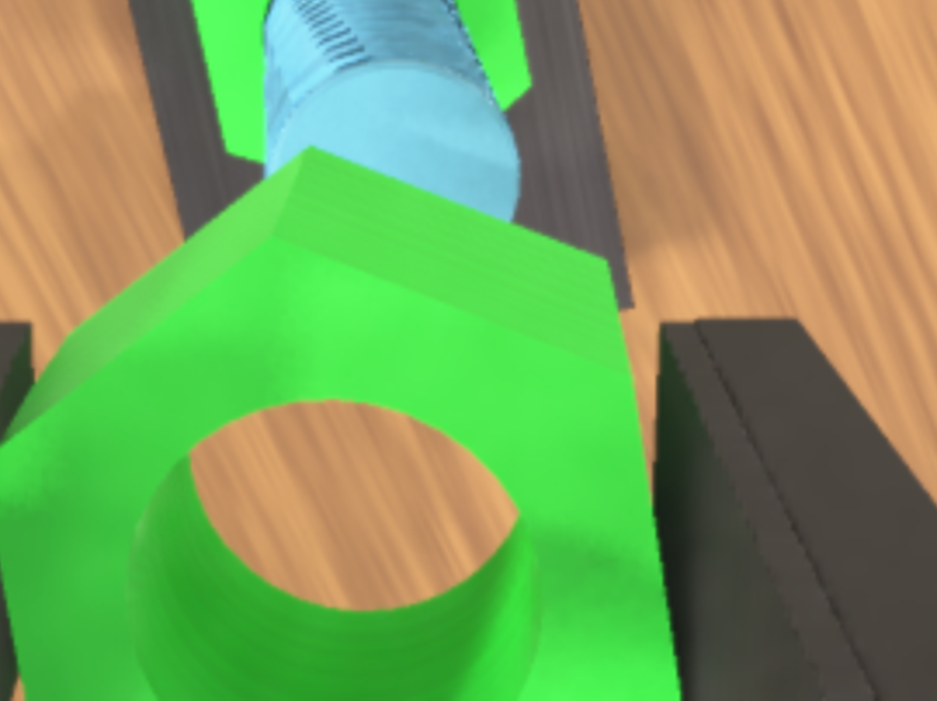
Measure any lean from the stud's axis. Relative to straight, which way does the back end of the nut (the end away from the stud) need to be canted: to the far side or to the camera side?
Far side
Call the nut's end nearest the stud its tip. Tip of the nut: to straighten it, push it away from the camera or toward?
Toward
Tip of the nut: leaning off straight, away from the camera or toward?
Away
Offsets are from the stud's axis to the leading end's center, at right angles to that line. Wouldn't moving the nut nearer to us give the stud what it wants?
Yes
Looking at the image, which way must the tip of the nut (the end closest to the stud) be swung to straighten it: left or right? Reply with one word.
left
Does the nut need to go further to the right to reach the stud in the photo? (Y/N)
Y
